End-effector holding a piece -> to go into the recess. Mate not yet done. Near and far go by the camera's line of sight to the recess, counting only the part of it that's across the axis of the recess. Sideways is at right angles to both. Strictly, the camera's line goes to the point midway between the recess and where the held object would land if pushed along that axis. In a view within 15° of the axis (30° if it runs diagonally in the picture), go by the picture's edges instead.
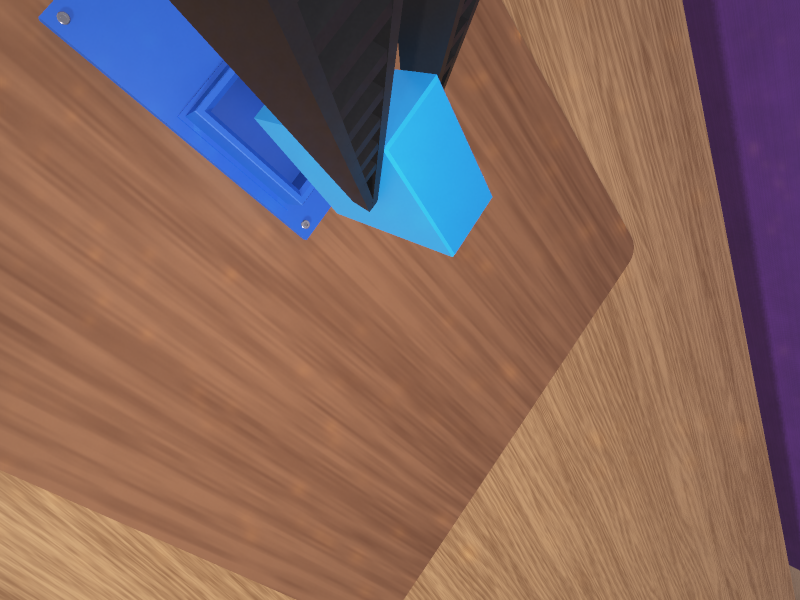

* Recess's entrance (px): (275, 131)
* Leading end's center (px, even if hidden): (319, 143)
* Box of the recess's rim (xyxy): [212, 65, 331, 190]
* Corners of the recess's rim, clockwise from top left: (248, 65), (331, 148), (300, 190), (212, 110)
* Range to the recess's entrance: 23.4 cm
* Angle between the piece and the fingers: 58.7 deg
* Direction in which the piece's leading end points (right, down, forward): [-0.72, -0.35, 0.60]
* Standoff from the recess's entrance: 58.8 mm
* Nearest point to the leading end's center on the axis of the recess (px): (337, 115)
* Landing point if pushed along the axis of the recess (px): (261, 152)
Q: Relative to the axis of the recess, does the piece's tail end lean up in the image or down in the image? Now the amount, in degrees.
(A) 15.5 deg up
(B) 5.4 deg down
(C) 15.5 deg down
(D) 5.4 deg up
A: C
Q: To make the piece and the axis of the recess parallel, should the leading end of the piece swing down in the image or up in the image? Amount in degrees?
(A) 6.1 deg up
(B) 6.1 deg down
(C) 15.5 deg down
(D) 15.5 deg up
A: C
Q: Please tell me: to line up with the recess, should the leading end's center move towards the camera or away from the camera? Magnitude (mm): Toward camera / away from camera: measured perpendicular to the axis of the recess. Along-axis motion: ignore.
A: 8.5 mm away
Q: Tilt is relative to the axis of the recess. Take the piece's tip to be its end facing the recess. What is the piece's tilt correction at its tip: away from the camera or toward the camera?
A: The tip needs 12.6° away from the camera.
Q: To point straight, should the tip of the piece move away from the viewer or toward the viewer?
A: away
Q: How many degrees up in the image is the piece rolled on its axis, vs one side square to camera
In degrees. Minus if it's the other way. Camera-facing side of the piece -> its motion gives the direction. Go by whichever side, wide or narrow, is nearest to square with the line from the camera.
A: 31.0
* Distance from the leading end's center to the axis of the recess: 11.1 mm
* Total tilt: 19.9 deg
